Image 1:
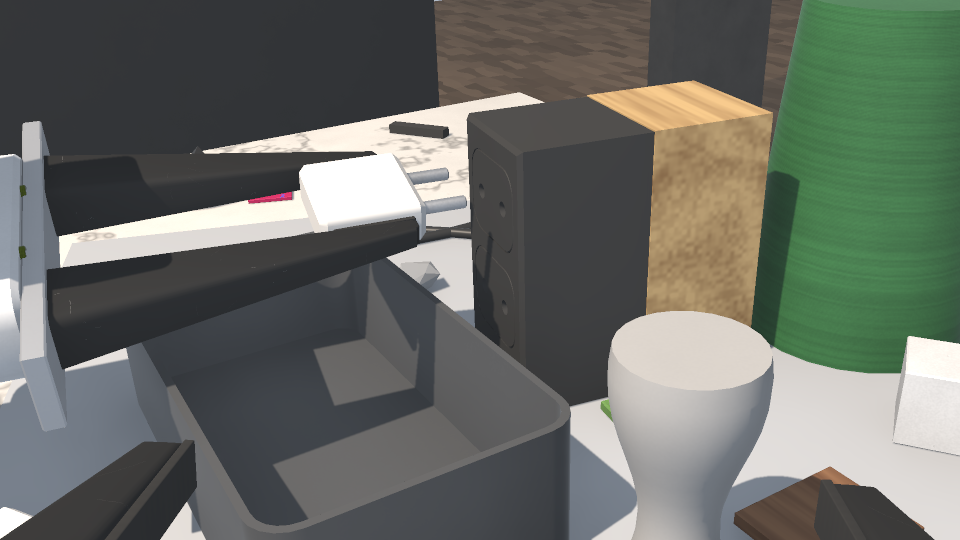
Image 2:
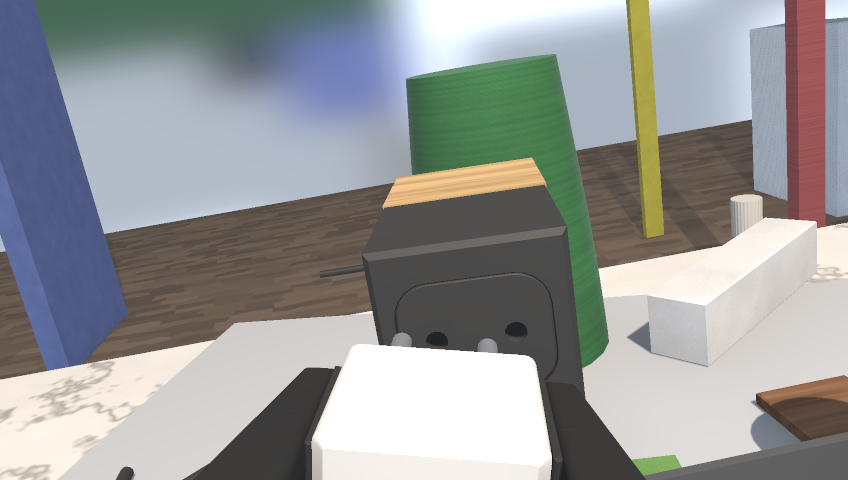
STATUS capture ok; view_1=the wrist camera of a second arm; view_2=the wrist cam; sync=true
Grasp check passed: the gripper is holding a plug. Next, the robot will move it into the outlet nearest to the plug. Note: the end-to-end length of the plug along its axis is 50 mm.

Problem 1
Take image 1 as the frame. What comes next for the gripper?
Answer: Roll the plug 11° counterclockwise, as seen from its tail end. Move the plug 6.2 mm down in the image and 4.7 mm toward the camera. Then guide it straight in.
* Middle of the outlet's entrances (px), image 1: (491, 199)
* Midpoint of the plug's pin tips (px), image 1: (456, 187)
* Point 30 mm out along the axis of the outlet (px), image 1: (407, 214)
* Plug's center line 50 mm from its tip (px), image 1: (310, 209)
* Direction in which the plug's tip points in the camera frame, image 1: [0.94, -0.17, 0.29]
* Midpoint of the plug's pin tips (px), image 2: (444, 343)
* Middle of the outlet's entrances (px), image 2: (476, 337)
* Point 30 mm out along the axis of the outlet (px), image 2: (478, 401)
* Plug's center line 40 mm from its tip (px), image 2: (432, 446)
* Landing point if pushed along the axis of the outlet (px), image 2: (446, 325)
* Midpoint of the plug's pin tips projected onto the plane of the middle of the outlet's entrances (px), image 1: (484, 182)
